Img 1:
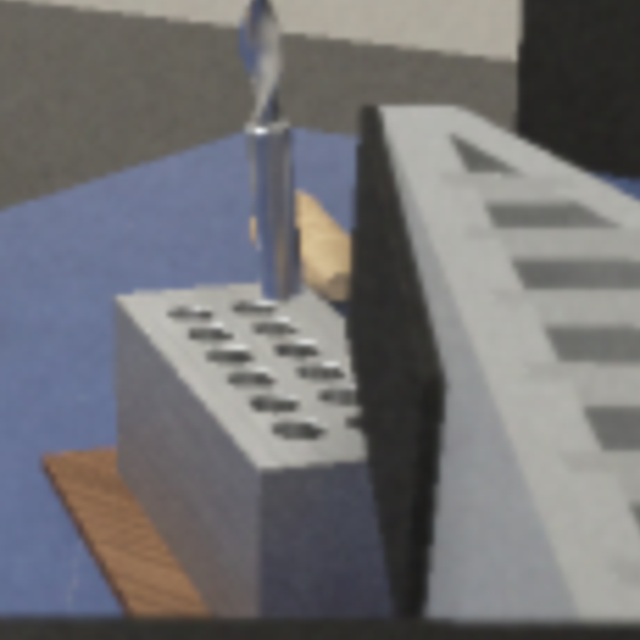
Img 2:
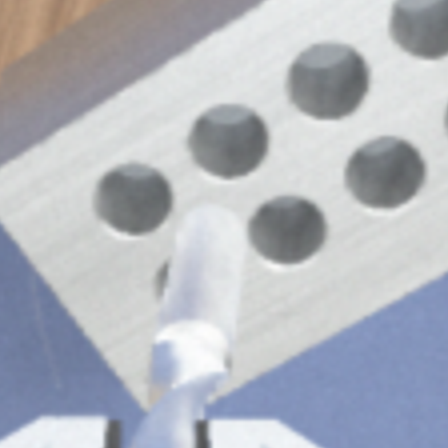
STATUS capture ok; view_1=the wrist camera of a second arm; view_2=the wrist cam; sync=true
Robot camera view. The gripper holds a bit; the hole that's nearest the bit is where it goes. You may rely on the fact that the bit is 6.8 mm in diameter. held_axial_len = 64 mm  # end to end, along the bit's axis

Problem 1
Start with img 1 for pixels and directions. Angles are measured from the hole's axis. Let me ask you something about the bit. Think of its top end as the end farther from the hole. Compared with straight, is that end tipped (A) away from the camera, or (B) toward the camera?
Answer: B
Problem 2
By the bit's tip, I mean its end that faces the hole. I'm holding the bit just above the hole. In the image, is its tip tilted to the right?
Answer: Yes
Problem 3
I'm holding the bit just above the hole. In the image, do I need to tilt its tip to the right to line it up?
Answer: No
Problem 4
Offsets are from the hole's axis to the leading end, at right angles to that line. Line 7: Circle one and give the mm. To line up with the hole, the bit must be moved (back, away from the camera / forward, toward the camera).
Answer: Back, away from the camera, 2.4 mm
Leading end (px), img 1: (283, 296)
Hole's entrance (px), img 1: (275, 403)
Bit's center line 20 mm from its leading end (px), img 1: (272, 176)
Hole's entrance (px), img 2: (229, 144)
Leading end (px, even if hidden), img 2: (211, 236)
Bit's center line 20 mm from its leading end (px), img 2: (197, 319)
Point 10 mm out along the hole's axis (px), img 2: (231, 183)
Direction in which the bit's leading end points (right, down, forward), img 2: [0.08, -0.51, 0.86]
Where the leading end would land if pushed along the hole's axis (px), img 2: (210, 159)
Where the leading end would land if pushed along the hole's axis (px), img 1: (282, 408)
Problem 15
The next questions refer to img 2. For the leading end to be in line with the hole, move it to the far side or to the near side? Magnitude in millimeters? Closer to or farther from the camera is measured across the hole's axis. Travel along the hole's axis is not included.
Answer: 1.6 mm to the near side
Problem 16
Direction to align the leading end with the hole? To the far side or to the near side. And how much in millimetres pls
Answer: 1.6 mm to the near side
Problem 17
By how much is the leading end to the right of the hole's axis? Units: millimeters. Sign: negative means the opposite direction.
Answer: -2.1
